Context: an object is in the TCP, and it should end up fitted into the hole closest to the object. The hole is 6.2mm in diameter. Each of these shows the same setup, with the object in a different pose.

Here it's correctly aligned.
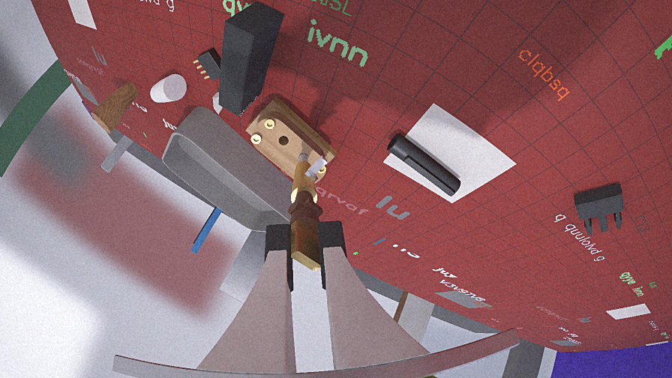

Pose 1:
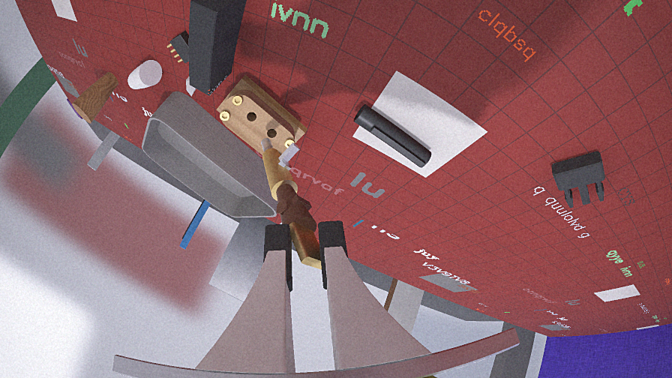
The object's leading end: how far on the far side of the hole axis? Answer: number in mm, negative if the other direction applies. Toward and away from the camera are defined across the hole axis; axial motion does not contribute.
2.5
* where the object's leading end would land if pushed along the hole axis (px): (267, 136)

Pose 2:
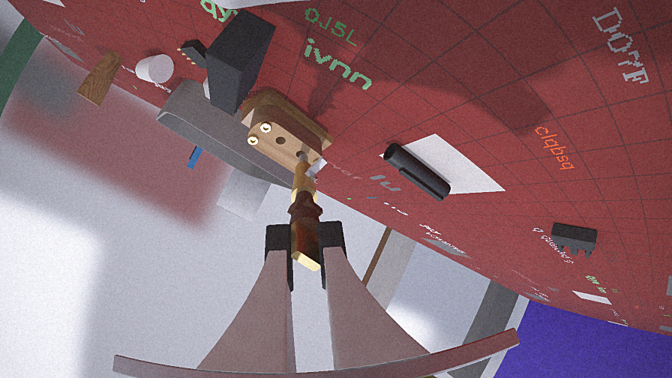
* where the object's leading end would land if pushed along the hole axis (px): (303, 154)

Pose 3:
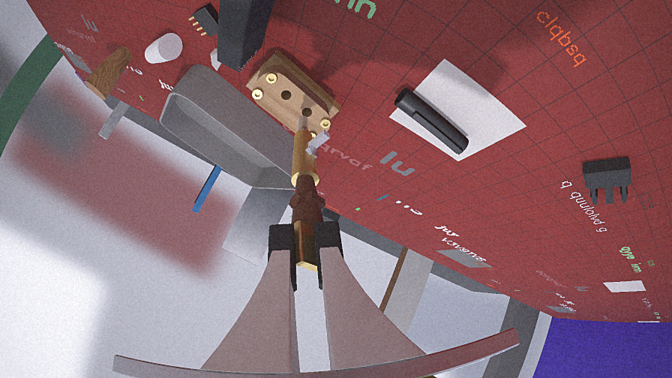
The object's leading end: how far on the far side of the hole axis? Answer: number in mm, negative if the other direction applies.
1.1
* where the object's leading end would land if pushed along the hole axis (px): (302, 114)
